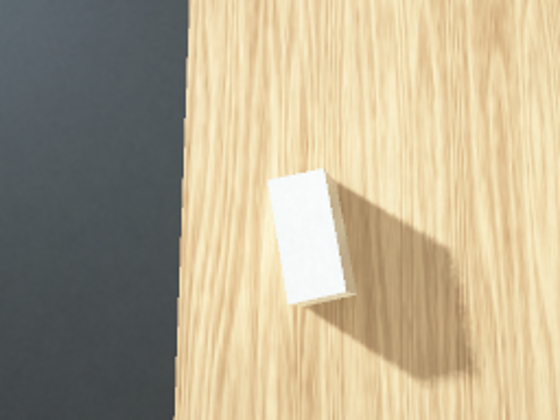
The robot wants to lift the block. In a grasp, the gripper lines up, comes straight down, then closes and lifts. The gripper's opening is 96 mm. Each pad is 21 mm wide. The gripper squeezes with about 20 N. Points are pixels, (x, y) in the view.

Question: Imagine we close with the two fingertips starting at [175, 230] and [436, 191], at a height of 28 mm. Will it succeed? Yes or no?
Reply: No
